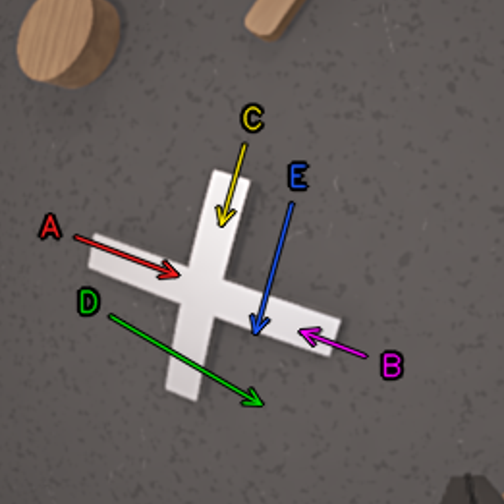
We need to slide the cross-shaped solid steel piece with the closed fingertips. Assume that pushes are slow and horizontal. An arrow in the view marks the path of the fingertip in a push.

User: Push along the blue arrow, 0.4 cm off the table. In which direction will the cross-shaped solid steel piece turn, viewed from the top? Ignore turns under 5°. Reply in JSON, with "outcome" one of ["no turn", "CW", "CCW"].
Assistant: {"outcome": "CW"}
